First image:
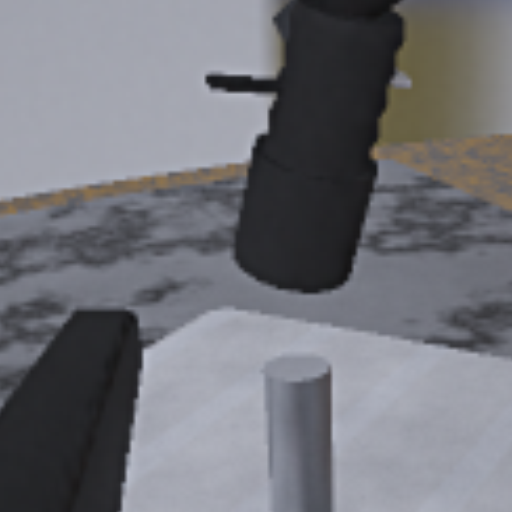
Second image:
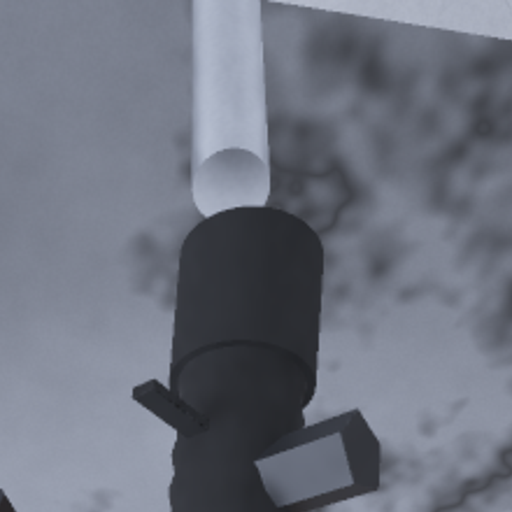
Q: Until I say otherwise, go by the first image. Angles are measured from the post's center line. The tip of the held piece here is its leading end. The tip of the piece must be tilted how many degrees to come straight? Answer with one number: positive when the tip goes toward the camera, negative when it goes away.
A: +10°
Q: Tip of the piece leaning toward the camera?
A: No
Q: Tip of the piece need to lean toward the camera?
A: Yes
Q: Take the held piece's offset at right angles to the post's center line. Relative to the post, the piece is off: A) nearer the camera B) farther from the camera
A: B
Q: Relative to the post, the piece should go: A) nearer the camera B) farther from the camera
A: A
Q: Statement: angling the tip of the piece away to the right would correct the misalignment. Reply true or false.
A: true
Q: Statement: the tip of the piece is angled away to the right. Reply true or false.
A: false
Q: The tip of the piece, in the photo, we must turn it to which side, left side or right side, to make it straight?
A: right
